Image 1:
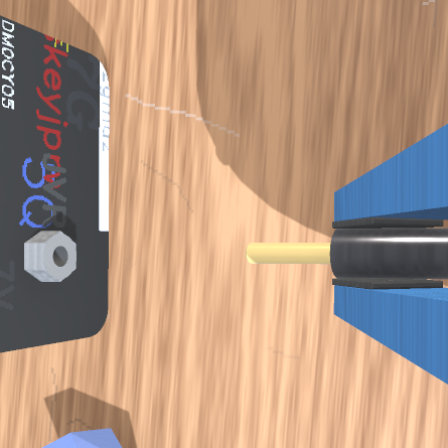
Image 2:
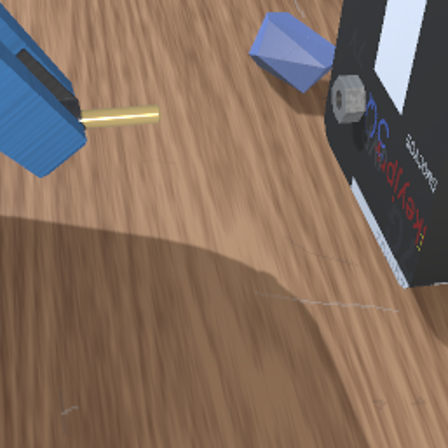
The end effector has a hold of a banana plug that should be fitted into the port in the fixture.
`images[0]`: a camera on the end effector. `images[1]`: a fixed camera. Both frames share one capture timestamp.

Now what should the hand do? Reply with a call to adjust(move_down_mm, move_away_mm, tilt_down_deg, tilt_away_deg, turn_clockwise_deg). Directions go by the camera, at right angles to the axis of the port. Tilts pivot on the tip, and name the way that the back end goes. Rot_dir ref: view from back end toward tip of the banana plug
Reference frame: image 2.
adjust(0.1, 1.1, 0, 0, 0)
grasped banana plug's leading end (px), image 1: [248, 253]
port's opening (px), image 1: [60, 256]
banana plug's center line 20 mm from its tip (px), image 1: [348, 253]
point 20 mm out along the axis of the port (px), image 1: [147, 256]
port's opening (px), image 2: [339, 99]
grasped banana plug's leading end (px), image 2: [159, 113]
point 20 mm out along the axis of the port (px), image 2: [254, 106]
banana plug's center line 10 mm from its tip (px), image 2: [115, 117]
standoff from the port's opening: 41.9 mm
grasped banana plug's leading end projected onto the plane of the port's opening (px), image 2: [340, 99]
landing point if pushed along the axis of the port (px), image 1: [58, 252]
